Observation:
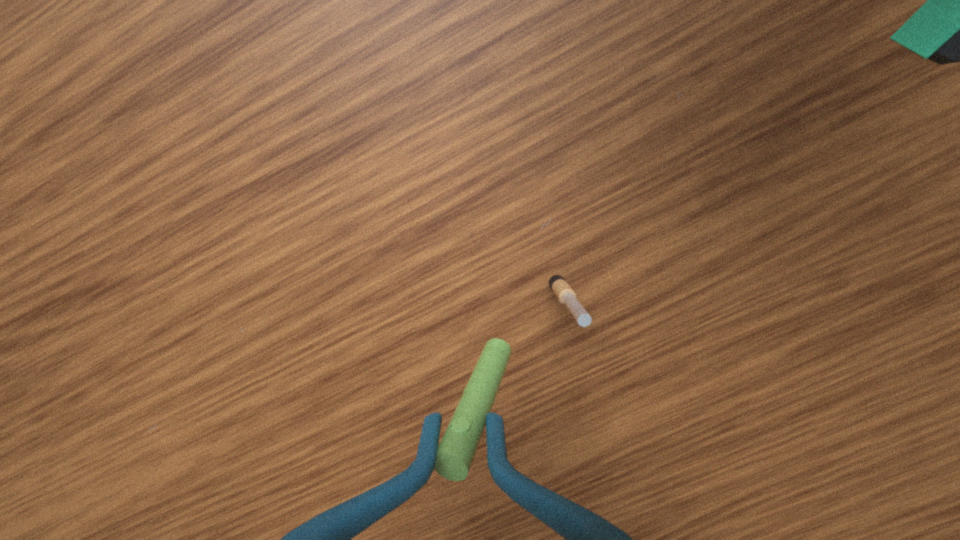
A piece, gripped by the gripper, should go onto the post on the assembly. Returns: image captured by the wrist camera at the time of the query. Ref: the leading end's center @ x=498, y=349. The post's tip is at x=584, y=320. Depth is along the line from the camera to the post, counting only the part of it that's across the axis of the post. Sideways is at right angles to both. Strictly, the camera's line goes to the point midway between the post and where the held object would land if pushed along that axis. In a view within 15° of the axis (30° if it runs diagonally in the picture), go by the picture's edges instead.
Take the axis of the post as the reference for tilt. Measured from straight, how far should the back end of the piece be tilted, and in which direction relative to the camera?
4°, toward the camera
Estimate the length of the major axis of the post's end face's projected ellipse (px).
14 px
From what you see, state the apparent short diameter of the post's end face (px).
13 px
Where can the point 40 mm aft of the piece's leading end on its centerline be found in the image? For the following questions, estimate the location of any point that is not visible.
x=462, y=436
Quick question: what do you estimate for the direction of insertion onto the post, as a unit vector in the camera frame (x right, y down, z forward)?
[0.00, -0.23, 0.97]
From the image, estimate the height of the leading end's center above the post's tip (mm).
10.6 mm
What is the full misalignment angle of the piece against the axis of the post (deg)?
21°
